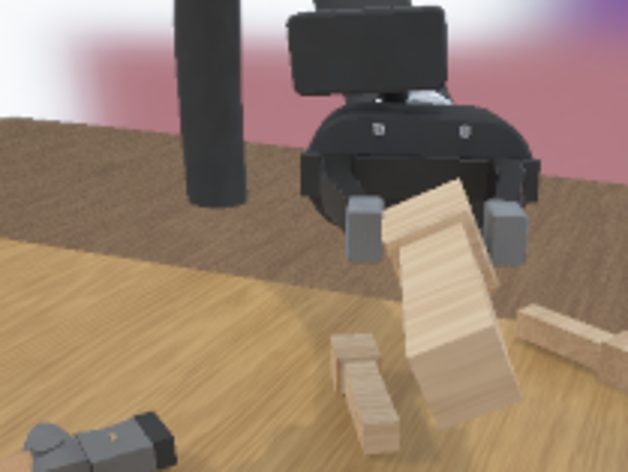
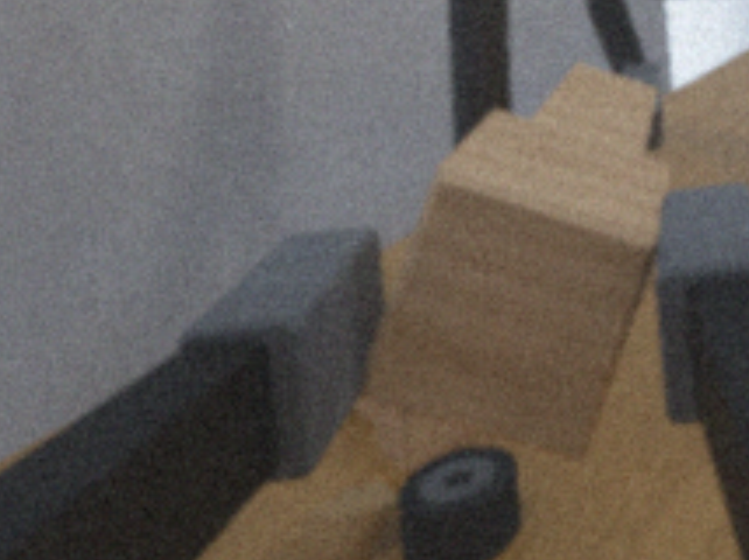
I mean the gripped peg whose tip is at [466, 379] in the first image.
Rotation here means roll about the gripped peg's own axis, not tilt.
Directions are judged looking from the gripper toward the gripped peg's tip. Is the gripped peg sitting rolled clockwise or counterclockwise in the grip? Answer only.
clockwise

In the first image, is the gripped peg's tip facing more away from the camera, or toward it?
toward
